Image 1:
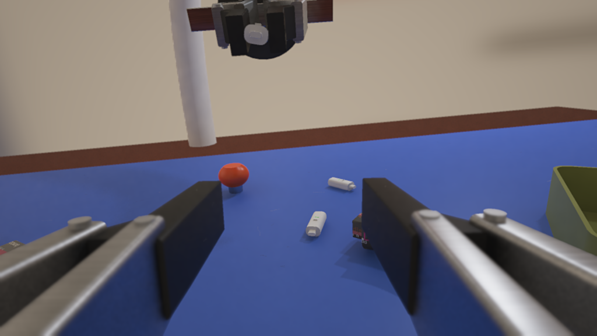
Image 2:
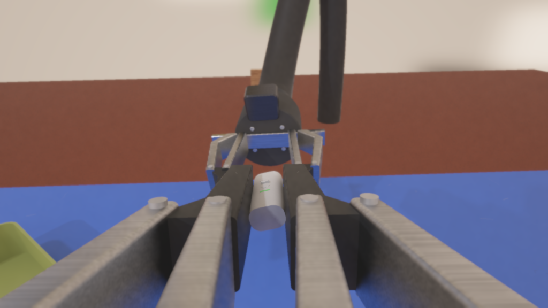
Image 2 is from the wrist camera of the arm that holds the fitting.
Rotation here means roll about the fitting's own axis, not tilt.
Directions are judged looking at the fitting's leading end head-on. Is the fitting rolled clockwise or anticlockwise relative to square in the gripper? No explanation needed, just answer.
Clockwise
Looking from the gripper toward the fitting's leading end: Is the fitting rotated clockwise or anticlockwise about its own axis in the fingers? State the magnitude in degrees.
Anticlockwise, 13 deg
